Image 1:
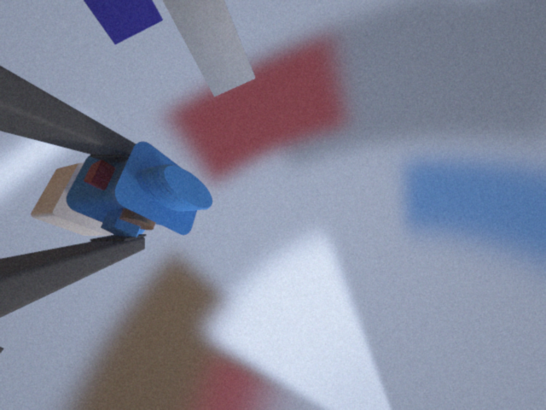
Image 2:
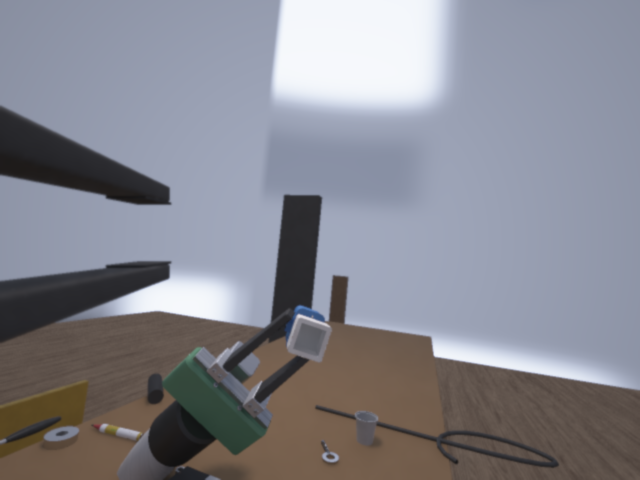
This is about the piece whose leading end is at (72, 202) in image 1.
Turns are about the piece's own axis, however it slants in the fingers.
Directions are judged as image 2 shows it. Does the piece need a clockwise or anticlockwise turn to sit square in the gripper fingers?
Clockwise
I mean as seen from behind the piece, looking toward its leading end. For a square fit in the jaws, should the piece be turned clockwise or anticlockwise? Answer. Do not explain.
Anticlockwise
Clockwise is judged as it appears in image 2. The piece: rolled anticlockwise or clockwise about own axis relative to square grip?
Anticlockwise
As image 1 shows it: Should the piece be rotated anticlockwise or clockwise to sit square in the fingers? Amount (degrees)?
26 degrees anticlockwise
